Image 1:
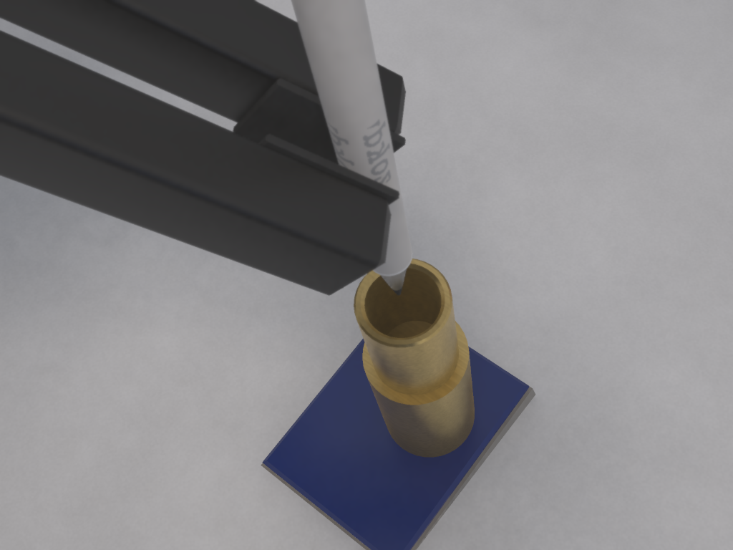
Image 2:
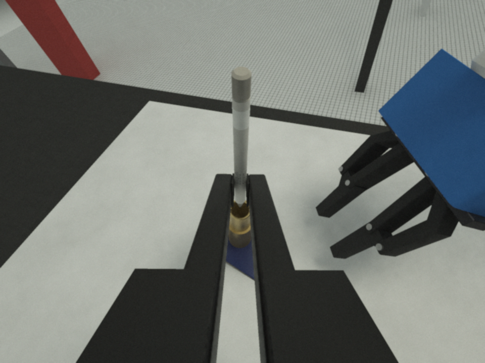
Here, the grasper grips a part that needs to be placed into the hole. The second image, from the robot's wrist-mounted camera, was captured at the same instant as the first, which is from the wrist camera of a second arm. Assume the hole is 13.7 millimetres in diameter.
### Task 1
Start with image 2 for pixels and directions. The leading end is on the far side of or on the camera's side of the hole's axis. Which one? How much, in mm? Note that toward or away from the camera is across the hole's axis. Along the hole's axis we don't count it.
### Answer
0 mm
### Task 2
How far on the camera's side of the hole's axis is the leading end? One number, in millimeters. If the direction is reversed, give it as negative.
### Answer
0
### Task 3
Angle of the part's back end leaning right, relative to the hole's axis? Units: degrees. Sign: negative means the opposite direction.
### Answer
0
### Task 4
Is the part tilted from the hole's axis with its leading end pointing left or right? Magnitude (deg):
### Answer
0°
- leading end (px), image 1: [398, 293]
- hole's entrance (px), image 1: [402, 300]
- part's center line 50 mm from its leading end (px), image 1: [356, 118]
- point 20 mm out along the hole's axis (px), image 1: [389, 246]
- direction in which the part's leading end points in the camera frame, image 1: [0.14, 0.45, 0.88]
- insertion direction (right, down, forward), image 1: [0.14, 0.45, 0.88]
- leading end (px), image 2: [240, 207]
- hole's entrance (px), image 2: [240, 209]
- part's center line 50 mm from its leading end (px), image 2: [240, 169]
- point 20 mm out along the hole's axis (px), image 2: [240, 196]
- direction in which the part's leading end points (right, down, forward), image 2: [-0.01, 0.52, 0.85]
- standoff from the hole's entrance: 3 mm
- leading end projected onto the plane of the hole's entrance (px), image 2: [240, 209]
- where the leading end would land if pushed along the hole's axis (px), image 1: [400, 300]
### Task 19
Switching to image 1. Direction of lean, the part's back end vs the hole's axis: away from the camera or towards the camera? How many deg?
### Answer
0°
